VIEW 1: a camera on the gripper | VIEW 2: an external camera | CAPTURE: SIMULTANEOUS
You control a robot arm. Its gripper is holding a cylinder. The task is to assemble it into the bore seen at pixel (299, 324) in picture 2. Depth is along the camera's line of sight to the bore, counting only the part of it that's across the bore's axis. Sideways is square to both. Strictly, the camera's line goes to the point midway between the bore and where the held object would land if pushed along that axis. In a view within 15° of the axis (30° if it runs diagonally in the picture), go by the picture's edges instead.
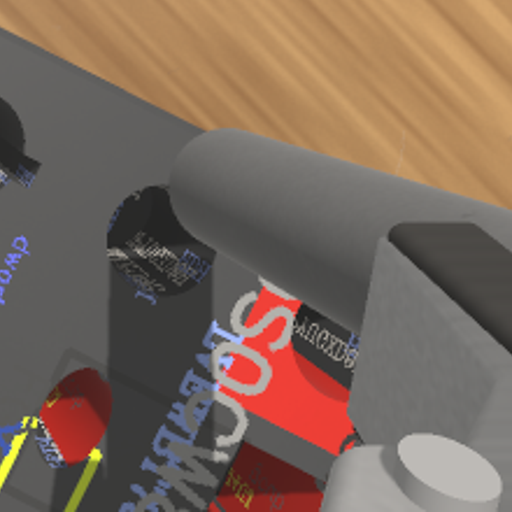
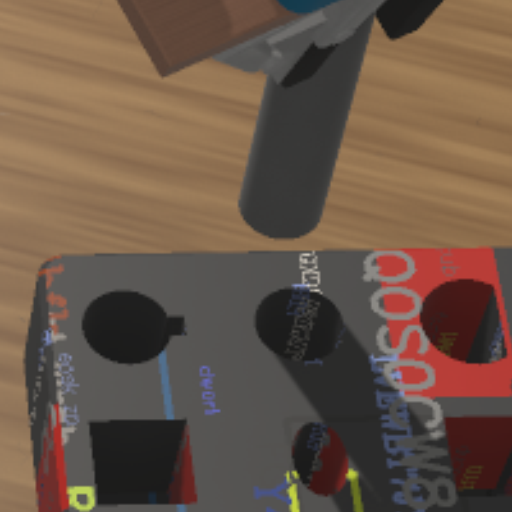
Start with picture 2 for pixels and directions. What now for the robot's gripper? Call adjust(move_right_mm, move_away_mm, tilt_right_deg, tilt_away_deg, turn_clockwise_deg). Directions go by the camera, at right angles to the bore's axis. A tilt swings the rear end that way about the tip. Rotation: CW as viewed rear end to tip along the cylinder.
adjust(10.4, -9.9, 1, -1, 0)
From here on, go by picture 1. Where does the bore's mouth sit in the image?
(162, 240)
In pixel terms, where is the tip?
(222, 185)
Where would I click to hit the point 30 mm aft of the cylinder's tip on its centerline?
(339, 237)
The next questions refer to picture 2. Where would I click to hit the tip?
(278, 212)
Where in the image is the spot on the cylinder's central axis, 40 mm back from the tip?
(309, 89)
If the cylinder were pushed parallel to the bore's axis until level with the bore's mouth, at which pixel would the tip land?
(261, 274)
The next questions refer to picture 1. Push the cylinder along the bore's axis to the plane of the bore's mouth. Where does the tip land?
(162, 156)
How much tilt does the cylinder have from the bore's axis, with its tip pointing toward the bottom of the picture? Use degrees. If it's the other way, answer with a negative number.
1
